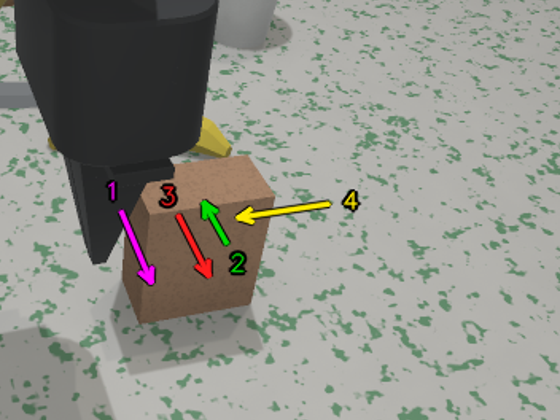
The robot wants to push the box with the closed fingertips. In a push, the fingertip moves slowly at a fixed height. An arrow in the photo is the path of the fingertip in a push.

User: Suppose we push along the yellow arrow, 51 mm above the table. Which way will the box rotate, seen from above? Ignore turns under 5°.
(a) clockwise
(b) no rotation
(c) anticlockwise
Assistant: b

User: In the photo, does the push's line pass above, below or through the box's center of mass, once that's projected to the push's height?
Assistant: Through it

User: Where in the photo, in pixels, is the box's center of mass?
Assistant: (192, 240)

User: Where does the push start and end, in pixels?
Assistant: From (328, 203) to (238, 217)
